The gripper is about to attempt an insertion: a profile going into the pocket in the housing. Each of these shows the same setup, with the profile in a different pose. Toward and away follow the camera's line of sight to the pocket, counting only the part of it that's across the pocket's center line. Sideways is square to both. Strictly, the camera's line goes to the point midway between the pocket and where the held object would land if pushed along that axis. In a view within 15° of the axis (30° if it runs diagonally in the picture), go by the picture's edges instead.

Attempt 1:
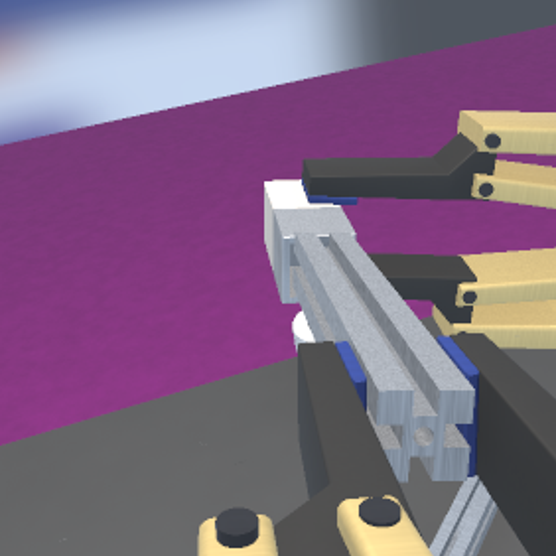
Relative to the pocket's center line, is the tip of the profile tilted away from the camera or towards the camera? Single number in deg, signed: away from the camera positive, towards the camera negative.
8
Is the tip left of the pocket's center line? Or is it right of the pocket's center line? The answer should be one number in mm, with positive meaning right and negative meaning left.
2
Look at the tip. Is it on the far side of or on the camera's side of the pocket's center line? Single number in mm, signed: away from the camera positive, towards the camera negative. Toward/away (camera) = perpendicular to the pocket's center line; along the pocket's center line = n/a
-4
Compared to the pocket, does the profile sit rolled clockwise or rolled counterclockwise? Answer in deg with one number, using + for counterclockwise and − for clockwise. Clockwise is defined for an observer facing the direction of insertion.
-3
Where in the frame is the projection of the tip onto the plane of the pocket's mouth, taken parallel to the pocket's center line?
(319, 256)

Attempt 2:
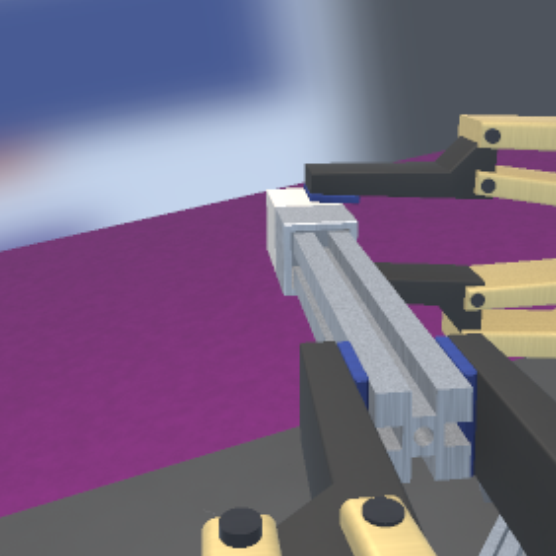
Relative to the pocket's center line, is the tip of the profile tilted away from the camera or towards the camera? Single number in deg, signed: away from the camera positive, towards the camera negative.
0
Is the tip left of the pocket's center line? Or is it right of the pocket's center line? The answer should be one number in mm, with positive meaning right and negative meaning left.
0
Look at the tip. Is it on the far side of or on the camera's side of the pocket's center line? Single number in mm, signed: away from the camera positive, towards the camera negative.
0
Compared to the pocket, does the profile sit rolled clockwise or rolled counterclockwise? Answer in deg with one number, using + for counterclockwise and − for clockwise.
0
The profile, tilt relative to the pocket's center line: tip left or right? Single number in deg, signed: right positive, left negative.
0
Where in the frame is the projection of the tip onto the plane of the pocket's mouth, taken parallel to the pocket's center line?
(320, 259)
